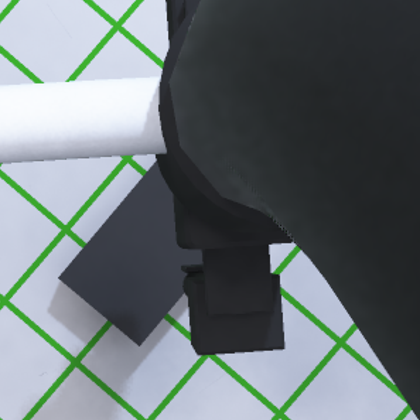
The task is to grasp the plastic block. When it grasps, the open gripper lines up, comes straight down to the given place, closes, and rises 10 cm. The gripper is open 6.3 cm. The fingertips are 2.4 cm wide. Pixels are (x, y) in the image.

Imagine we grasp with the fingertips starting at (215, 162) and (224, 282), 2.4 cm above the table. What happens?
It slips out as the fingers close.
